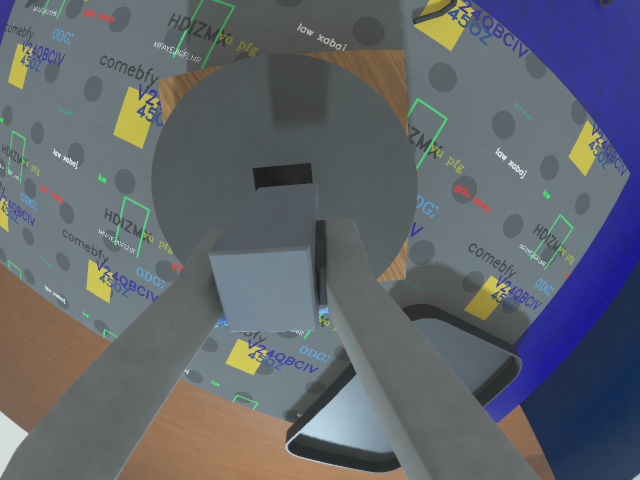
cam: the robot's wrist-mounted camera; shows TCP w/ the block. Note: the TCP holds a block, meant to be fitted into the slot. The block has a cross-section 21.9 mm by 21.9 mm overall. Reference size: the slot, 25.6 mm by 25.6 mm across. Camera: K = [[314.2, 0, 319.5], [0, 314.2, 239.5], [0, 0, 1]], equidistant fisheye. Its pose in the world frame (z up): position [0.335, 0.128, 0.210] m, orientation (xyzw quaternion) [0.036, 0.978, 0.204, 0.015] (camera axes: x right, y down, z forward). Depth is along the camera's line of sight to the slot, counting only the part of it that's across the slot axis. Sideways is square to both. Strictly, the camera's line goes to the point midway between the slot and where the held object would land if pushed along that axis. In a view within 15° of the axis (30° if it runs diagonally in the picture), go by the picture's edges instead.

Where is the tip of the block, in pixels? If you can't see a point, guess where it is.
(291, 212)
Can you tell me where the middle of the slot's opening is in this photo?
(284, 193)
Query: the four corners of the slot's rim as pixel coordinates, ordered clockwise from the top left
(252, 168), (311, 162), (315, 219), (260, 223)
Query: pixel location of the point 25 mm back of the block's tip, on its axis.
(282, 238)
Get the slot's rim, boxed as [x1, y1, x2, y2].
[252, 162, 315, 223]
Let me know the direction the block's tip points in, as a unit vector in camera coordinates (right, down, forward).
[0.02, -0.40, 0.92]
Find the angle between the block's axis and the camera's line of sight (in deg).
19.5
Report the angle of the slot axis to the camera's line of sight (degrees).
16.8
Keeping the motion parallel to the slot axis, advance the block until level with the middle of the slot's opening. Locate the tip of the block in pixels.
(295, 198)
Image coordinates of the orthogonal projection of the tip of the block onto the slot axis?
(278, 207)
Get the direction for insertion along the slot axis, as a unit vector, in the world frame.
[0.00, 0.00, -1.00]
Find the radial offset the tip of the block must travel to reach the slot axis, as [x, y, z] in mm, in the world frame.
[4.5, -2.6, 0.0]
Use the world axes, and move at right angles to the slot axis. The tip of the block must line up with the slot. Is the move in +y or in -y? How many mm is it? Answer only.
2.6 mm -y
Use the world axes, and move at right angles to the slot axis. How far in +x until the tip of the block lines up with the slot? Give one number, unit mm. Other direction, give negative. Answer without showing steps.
4.5
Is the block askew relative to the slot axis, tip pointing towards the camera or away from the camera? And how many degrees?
0.0 deg
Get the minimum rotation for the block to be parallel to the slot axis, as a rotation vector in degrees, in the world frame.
[0, 0, 0]
